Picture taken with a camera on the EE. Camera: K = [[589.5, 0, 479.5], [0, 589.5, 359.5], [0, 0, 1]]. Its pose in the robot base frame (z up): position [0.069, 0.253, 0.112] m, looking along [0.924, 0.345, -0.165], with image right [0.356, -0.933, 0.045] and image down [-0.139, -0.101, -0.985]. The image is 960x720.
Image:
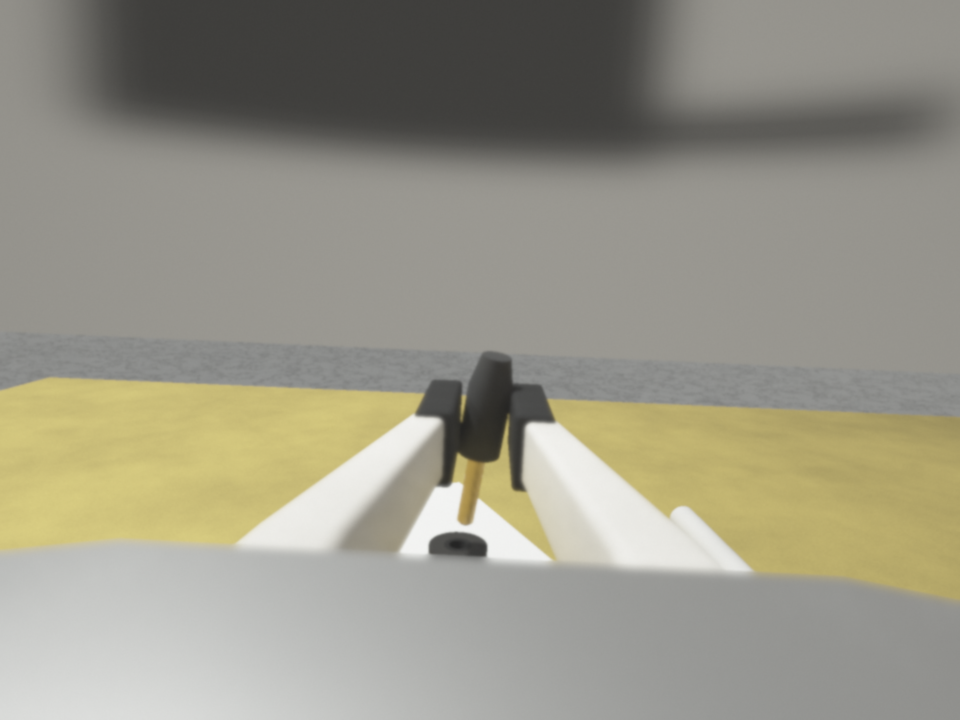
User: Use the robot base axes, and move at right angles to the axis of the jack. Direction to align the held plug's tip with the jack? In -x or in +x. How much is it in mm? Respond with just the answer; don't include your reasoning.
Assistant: -x, 0.4 mm

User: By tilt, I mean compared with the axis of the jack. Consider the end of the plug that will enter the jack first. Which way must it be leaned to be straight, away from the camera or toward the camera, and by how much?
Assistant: Toward the camera, 8°

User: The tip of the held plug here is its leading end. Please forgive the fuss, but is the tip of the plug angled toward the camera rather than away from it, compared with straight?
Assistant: No

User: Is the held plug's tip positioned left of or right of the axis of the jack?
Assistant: right

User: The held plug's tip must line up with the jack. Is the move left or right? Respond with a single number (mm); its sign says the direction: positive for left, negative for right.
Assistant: 1.3

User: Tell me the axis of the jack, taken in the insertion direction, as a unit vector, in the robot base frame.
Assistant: [0.00, 0.00, -1.00]

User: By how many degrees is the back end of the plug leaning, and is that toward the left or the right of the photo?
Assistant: 7°, toward the right.

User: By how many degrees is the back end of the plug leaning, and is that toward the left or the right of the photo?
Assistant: 7°, toward the right.

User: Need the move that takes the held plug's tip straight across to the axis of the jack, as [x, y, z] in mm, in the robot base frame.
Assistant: [-0.4, 1.2, 0.0]

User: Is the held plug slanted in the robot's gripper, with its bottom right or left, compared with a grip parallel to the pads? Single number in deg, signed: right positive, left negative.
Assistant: -8

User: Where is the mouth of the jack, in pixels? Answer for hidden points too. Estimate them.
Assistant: [458, 544]

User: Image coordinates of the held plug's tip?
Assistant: [464, 522]

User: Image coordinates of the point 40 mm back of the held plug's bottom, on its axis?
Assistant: [496, 357]

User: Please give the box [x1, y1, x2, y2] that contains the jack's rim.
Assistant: [448, 540, 467, 549]

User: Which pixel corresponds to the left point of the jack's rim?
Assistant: [448, 544]

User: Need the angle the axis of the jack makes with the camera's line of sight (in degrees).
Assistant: 63°

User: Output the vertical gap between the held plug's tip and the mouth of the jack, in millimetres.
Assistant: 5.6 mm

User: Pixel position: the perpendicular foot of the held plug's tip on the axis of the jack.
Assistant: [459, 522]

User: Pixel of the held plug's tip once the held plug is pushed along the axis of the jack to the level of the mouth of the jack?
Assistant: [463, 545]
